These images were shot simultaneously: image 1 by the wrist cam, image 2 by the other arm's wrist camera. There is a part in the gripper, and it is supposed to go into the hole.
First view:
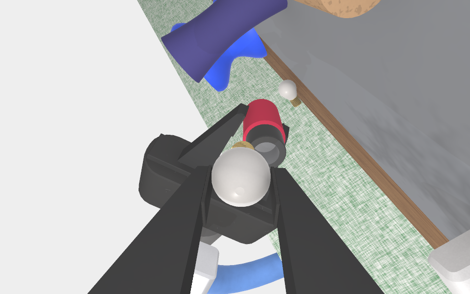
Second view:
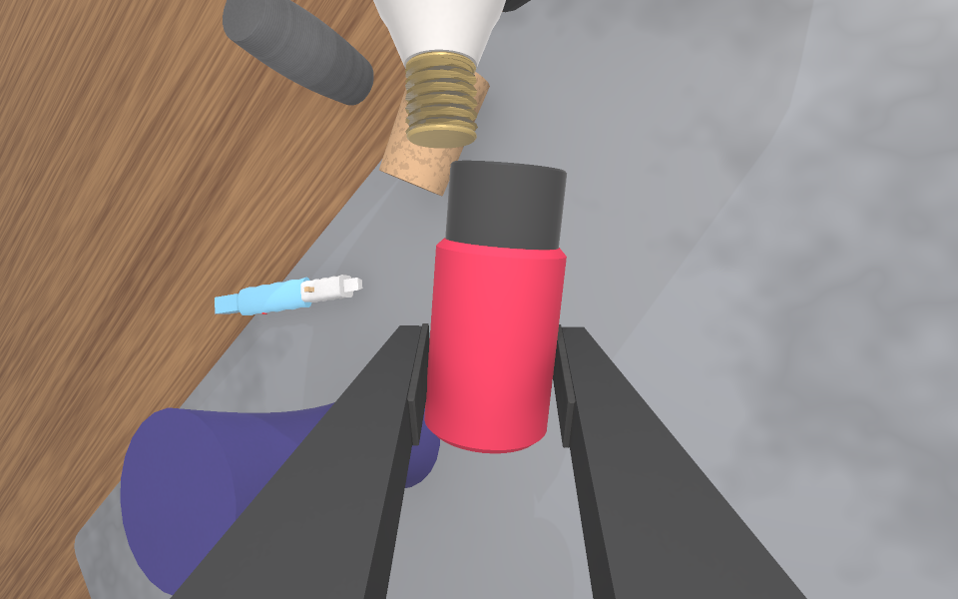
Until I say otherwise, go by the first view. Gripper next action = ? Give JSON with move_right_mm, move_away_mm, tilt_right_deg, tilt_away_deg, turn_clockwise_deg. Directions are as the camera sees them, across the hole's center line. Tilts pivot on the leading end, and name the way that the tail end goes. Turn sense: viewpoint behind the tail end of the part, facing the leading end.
{"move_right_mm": 11.2, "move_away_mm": 3.6, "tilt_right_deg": 0, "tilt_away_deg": 11, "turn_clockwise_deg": 0}
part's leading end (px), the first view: [242, 152]
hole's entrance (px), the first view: [265, 153]
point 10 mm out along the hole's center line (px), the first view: [267, 165]
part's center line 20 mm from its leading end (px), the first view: [241, 170]
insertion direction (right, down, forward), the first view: [0.03, -0.51, 0.86]
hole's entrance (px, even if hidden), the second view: [508, 166]
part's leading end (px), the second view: [441, 139]
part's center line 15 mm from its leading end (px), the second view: [440, 47]
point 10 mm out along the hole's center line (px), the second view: [514, 105]
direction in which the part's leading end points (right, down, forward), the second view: [0.01, 1.00, 0.03]
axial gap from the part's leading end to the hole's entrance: 0.33 cm
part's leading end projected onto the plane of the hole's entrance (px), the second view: [440, 160]
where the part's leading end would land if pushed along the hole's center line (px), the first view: [242, 148]
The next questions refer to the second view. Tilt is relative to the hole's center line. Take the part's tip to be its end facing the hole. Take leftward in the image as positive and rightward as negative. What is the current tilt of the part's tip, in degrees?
-5°
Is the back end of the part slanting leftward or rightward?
It slants leftward.
